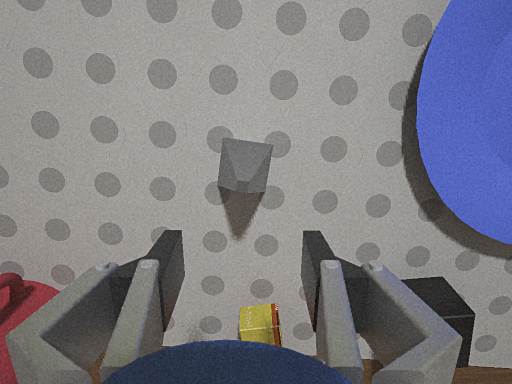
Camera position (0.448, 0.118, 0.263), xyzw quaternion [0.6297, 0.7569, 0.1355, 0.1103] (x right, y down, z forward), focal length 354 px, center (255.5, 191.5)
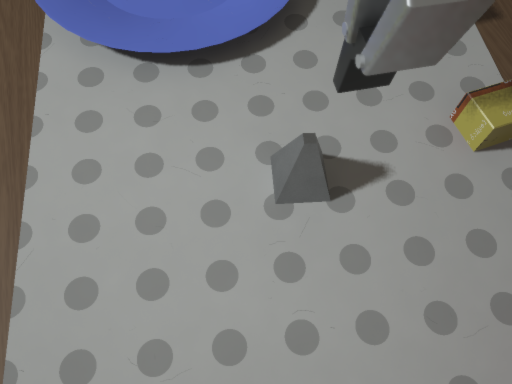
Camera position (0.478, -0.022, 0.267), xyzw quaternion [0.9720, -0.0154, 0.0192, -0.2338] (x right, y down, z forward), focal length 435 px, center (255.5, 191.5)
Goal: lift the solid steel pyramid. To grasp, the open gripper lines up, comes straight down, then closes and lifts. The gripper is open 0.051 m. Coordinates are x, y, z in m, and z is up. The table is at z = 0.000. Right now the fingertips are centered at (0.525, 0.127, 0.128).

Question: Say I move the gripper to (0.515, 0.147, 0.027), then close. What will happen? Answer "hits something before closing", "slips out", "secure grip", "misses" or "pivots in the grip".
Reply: hits something before closing

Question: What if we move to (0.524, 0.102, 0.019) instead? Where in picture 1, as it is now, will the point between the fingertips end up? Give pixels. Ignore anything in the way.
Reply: (213, 169)

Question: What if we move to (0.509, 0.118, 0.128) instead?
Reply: (228, 217)

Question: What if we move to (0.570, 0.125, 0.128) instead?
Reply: (223, 334)

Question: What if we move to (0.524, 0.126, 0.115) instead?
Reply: (241, 237)

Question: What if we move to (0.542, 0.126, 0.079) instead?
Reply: (238, 236)

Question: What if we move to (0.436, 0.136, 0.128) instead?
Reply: (310, 35)

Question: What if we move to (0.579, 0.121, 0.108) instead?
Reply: (214, 319)

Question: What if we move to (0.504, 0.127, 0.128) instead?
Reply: (251, 210)
